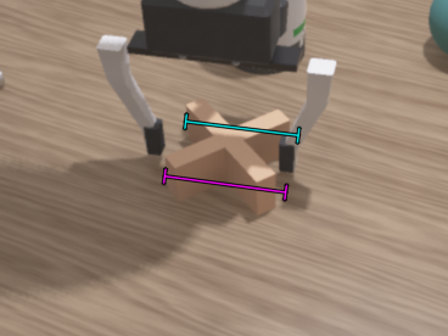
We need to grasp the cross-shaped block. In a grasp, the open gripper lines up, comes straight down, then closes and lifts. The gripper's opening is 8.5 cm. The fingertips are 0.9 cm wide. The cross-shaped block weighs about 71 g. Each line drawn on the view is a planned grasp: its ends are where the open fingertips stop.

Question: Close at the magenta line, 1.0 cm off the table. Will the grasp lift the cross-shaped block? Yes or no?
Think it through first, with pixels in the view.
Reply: Open fingertips: [164, 176] and [285, 192]
Way in: clear.
The fingers overlap it by 2.1 cm from their tips.
Width at the pads: 7.5 cm
Once gripped, the pads press on it about 5° from head-on.
Weight: about 71 g
Center of mass: [229, 154], 2.4 cm horizontally from the middle of where it's gripped
The pads can hold that.
Answer: Yes
